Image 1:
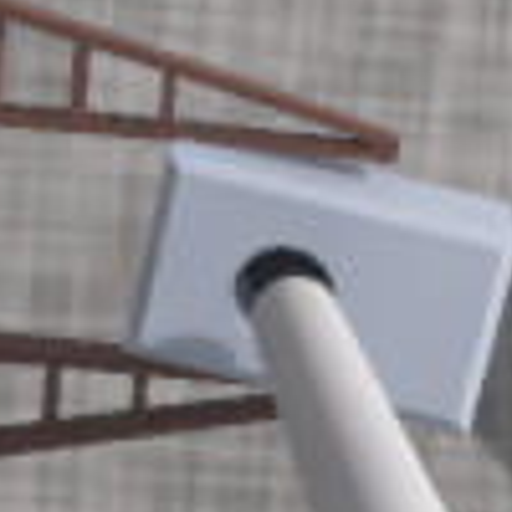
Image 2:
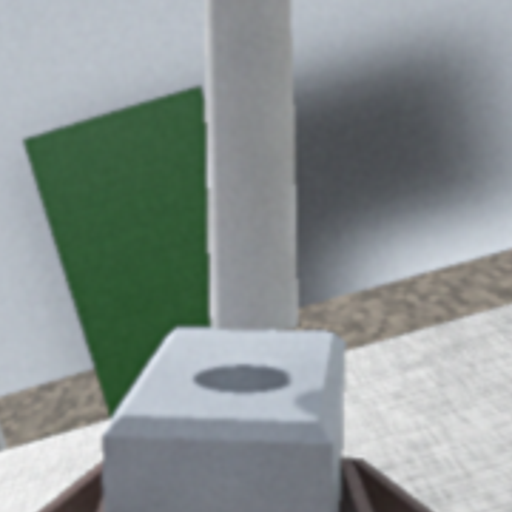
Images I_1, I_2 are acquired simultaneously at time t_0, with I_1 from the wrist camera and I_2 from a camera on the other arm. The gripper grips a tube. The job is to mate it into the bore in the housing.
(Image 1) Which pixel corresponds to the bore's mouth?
(283, 297)
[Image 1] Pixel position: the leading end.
(294, 320)
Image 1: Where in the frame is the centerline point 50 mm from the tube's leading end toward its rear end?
(342, 434)
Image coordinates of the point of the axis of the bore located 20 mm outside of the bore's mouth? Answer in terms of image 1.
(275, 334)
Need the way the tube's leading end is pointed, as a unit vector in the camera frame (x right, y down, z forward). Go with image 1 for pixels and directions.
[-0.11, -0.31, 0.95]
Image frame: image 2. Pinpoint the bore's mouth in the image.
(243, 378)
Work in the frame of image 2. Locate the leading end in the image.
(254, 325)
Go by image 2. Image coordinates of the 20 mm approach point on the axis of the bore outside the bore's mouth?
(243, 213)
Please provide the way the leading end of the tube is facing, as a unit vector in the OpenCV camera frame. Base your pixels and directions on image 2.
[0.02, 0.98, 0.21]
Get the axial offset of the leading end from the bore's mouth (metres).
0.0061 m
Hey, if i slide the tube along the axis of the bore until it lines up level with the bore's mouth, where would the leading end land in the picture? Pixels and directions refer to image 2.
(254, 374)
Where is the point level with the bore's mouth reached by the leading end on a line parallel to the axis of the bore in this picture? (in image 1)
(296, 309)
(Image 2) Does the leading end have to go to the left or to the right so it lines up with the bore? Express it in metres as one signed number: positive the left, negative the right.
0.0013
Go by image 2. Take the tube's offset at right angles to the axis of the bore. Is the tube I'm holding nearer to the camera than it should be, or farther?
It's farther than it should be.
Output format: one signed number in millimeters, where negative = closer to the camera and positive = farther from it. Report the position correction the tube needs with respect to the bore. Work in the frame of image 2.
-1.8
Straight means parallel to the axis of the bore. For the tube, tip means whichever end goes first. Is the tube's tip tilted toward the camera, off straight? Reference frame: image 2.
Yes.
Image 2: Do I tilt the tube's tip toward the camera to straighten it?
No.
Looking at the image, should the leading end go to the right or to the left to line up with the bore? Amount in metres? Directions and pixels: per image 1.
Left, 0.0016 m
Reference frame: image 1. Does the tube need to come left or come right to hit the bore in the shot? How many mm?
Left, 1.6 mm
